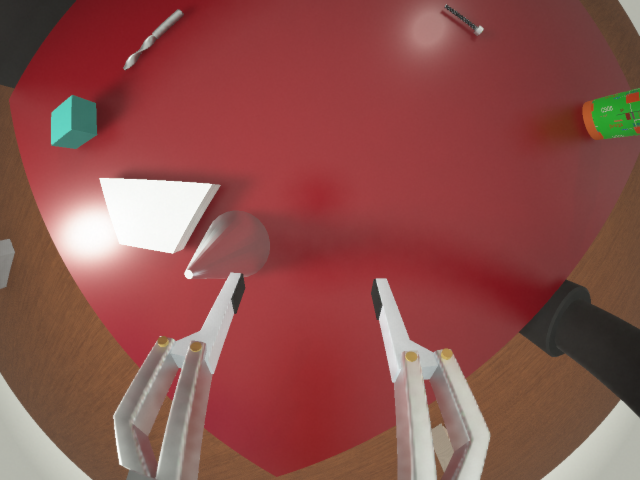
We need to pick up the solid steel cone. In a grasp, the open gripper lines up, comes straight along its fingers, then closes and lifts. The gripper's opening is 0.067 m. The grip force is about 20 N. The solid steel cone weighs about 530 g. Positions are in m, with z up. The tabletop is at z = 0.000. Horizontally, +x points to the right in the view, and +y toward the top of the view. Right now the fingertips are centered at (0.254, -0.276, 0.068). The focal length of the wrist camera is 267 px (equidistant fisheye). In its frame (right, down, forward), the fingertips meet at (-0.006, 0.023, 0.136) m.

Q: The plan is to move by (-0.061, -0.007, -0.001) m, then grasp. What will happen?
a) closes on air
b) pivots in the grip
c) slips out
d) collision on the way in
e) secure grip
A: a

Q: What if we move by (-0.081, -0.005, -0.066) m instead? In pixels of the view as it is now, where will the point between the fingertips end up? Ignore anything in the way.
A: (210, 262)

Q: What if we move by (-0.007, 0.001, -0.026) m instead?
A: (298, 268)

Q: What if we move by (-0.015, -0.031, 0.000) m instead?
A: (280, 335)

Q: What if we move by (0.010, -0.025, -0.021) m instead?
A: (325, 311)
